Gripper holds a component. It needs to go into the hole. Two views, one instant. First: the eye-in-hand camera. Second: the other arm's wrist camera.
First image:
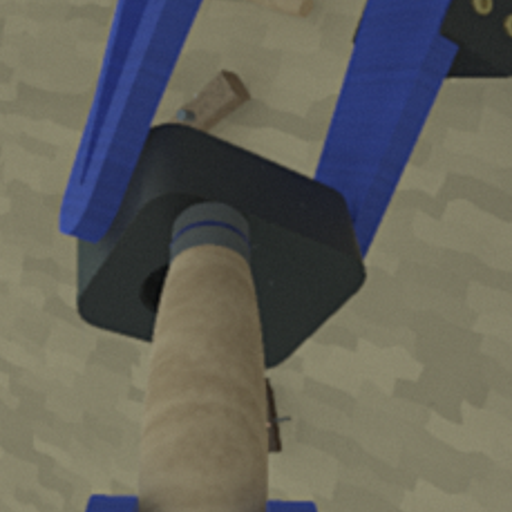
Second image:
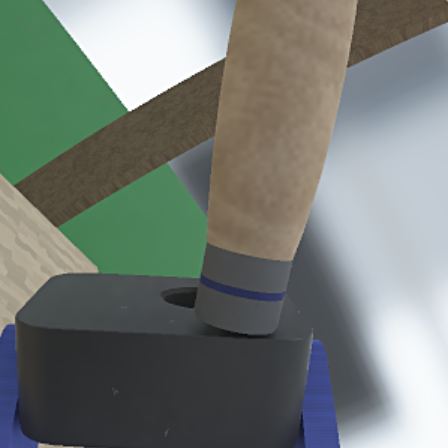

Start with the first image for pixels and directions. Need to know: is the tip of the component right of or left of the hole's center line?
Right
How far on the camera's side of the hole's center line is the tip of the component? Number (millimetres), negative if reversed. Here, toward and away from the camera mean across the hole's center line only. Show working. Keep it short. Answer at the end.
The first image: tip at (211, 230), hole at (182, 291)
The second image: tip at (235, 320), hole at (203, 297)
Let g be the gap along the axis, d the offset away from the first image's camera, and s the offset to the right in the first image
s ≈ 5.2 mm
In the first image it looks -8.4 mm out along the axis: 0.74 g + 0.67 d - 0.02 s = -8.4
In the second image it looks -2.6 mm out along the axis: 0.97 g + 0.19 d - 0.15 s = -2.6
Solving: g = 0.7 mm, d = -13.2 mm
Answer: 13.2
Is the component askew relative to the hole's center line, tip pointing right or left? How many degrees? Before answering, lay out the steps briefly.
Tip at (211, 230)
30 mm back along its center line: (205, 396)
If it were straight, that would be at (233, 403)
The difference has a component of 26.7 px left
At about 8.4 px/mm, that's 26.7 / 8.4 = 3.2 mm
Its back end leans asin(3.2 / 30) = 6° that way, so its tip points right
Answer: Right, 6°
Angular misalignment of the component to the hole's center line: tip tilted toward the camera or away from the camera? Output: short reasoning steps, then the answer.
Tip at (211, 230)
30 mm back along its center line: (205, 396)
If it were straight, that would be at (233, 403)
The difference has a component of 8.1 px toward the camera
At about 4.74 px/mm, that's 8.1 / 4.74 = 1.7 mm
Its back end leans asin(1.7 / 30) = 3° that way, so its tip points away from the camera
Answer: Away
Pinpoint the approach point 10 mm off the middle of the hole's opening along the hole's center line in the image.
(186, 341)
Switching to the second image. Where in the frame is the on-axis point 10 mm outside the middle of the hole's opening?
(208, 231)
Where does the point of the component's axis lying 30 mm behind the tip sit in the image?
(282, 83)
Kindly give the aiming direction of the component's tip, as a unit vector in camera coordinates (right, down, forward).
[-0.17, 0.94, 0.30]
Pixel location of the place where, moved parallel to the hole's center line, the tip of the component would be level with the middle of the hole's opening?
(234, 326)
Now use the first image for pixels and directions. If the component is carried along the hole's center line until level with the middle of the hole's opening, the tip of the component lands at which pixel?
(210, 226)
